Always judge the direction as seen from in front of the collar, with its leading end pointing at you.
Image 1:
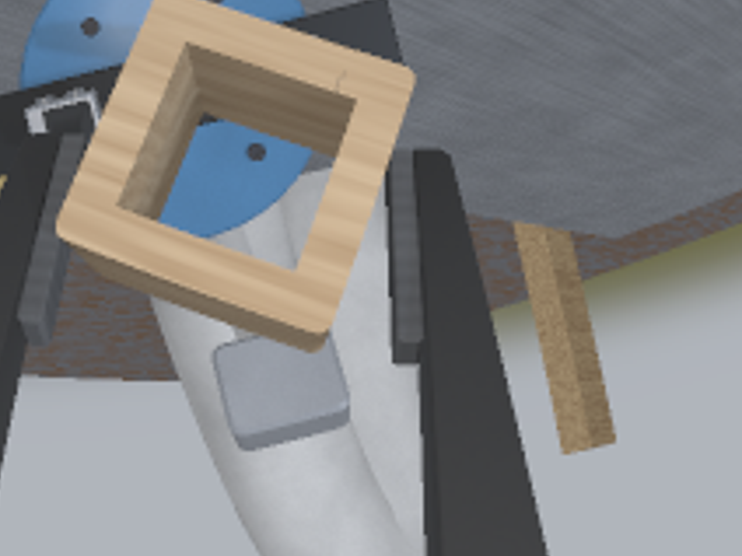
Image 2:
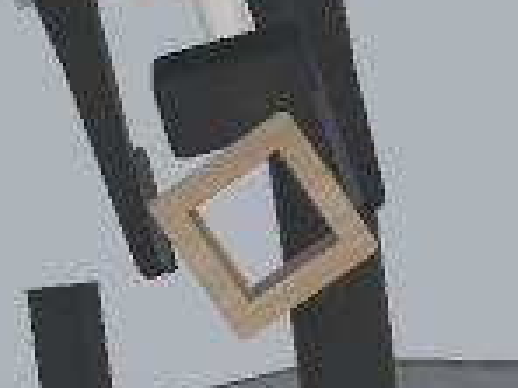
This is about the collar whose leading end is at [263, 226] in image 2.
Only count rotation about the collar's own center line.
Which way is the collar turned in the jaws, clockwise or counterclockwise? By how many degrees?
counterclockwise, 17.5 degrees
